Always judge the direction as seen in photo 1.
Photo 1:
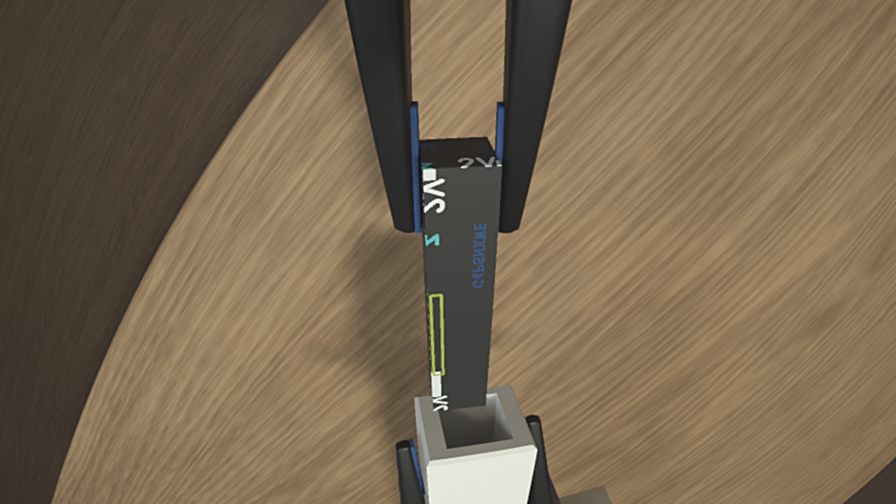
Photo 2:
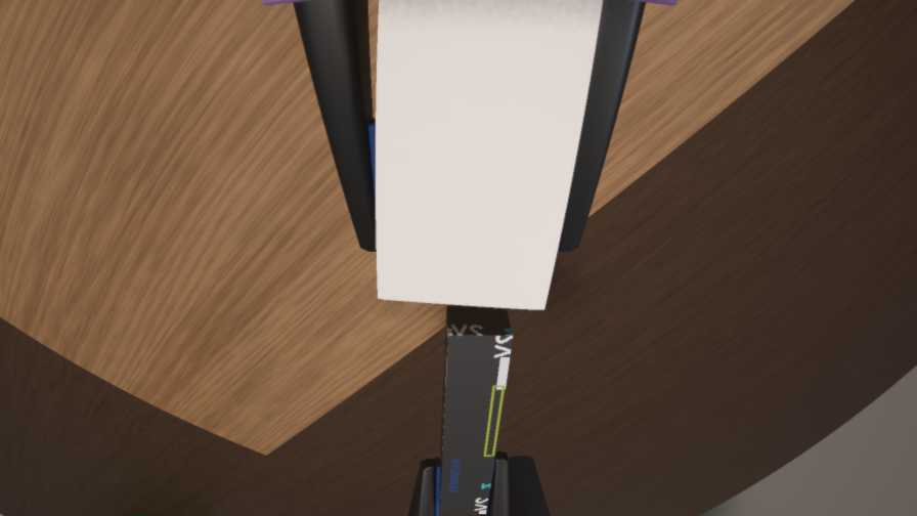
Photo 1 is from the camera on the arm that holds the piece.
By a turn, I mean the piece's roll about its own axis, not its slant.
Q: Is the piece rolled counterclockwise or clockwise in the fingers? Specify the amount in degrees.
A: 8° counterclockwise

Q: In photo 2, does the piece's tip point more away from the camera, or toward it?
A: toward
